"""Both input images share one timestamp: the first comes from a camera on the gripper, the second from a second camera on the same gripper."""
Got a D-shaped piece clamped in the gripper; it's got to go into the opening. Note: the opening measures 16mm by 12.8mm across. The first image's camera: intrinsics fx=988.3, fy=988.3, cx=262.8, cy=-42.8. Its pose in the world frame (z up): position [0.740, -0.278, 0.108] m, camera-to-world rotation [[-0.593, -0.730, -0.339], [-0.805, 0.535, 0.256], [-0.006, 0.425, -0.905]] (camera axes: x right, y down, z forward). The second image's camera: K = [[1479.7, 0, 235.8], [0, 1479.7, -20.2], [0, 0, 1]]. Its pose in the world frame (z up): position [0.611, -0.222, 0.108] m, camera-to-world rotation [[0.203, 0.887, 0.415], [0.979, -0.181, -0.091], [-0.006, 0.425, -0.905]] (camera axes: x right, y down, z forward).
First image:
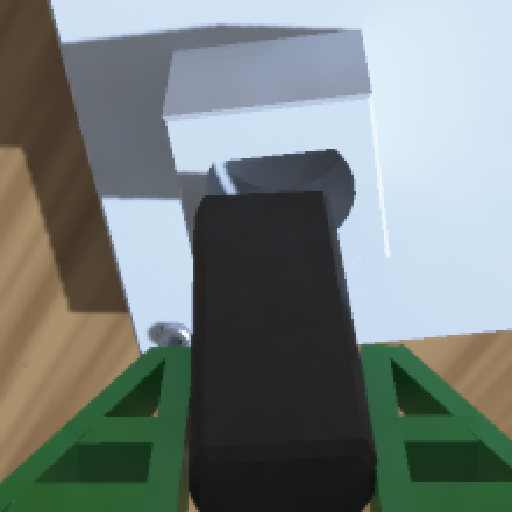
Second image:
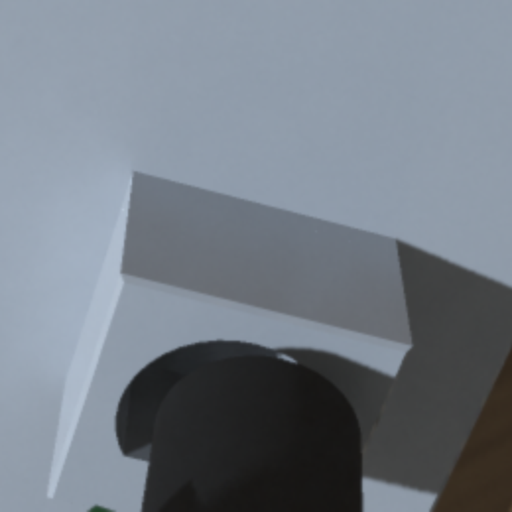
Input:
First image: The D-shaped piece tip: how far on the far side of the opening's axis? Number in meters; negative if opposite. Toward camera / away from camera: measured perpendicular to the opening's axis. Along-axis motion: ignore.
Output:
0.0022

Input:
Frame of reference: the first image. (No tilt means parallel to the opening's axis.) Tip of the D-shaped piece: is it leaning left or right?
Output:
Left.

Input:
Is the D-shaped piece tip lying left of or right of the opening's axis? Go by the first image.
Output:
Left

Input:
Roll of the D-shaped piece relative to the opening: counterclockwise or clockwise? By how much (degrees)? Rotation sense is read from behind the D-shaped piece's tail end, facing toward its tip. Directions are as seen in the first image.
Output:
Clockwise, 7°

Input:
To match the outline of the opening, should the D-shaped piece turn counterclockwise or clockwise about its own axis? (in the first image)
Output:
Counterclockwise

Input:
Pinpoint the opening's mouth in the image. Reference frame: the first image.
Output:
[280, 192]

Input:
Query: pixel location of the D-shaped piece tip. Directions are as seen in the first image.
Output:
[264, 220]

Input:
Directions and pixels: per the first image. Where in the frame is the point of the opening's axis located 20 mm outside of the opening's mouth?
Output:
[282, 337]

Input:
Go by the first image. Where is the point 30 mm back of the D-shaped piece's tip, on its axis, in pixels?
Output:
[283, 474]

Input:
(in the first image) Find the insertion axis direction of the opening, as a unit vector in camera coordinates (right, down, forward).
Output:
[0.01, -0.43, 0.91]

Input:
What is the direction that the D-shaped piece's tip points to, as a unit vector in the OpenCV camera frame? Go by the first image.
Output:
[-0.05, -0.42, 0.91]

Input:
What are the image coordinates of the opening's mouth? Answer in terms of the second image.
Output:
[224, 427]

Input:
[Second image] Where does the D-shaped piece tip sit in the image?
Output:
[257, 431]

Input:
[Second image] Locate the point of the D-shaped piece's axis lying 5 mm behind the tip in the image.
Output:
[254, 481]

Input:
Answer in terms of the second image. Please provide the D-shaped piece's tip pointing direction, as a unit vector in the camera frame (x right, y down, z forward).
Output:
[0.06, -0.41, 0.91]

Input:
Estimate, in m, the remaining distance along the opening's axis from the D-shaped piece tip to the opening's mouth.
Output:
0.0019 m

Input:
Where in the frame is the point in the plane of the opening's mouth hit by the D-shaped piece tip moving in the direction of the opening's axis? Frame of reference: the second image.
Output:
[257, 413]

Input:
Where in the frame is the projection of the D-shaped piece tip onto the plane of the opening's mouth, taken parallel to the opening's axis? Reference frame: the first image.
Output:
[264, 208]

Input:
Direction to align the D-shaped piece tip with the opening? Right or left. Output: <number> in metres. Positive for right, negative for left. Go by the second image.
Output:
-0.0024

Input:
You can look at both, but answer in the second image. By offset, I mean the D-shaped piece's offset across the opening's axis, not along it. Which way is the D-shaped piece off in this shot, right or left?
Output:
It's off to the right.
